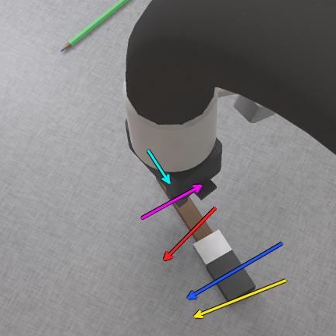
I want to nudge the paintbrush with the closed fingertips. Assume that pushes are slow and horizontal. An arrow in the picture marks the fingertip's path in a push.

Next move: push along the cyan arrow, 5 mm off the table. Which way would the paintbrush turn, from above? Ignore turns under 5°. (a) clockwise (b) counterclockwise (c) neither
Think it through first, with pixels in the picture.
The push goes from [148, 150] to [168, 182].
In the picture, it goes mostly down.
The center of mass is at [204, 237].
The push's line passes through the center of mass.
Pushing down, through the center of mass, slides it with almost no turn.
Answer: c
